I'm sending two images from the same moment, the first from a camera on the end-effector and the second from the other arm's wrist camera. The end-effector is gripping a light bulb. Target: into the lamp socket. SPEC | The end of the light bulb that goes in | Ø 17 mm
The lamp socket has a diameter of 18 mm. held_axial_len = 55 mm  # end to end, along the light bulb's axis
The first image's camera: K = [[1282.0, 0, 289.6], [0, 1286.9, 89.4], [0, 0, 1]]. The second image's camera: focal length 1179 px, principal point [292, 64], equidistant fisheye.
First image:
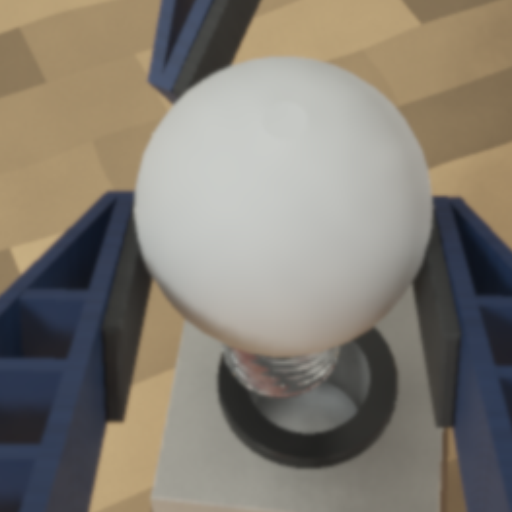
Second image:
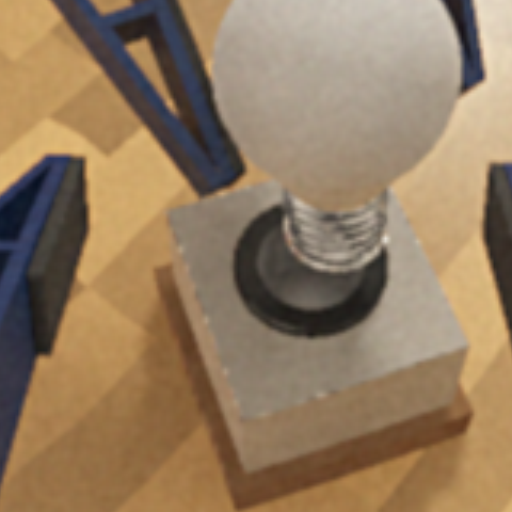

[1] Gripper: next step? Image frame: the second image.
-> Swing the light bulb's top 2.6° right and 4.8° toward the camera, pivoting on its lower end. Shift the light bulb 4 mm left and 1 mm toward the camera. Then guide it straight in.
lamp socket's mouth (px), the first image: [307, 375]
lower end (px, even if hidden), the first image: [281, 344]
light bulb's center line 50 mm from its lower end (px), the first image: [284, 147]
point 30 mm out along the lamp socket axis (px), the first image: [314, 257]
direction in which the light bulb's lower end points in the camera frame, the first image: [-0.01, 0.59, 0.81]
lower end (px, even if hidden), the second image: [335, 232]
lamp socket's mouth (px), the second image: [311, 261]
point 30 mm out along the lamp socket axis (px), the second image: [316, 159]
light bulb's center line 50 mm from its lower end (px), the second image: [336, 6]
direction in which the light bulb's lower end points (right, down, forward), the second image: [0.02, 0.70, 0.71]
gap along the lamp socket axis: 8 mm
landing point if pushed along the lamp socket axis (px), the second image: [333, 255]
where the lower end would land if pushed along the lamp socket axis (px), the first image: [280, 371]
